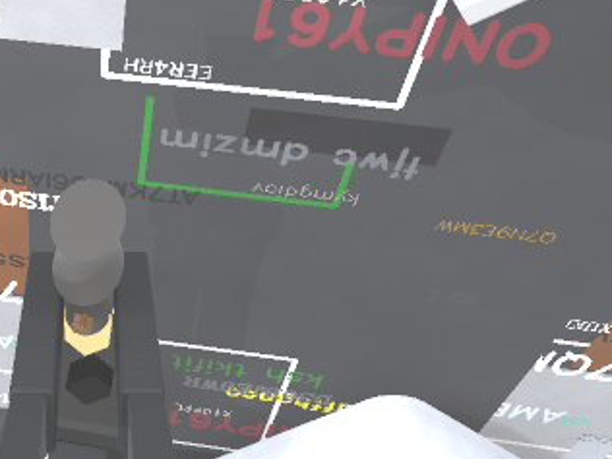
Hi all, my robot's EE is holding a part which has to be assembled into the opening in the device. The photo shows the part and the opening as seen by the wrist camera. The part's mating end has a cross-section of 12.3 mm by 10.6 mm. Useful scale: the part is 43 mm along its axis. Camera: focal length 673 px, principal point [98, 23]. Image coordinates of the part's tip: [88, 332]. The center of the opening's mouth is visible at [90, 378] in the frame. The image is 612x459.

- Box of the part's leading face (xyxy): [66, 311, 110, 354]
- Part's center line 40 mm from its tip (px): [88, 227]
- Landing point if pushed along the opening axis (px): [89, 373]

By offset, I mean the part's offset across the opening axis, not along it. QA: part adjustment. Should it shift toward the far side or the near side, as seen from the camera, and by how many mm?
Near side, 1.5 mm

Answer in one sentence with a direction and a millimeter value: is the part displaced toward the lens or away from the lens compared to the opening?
It is displaced 1.5 mm away from the lens.
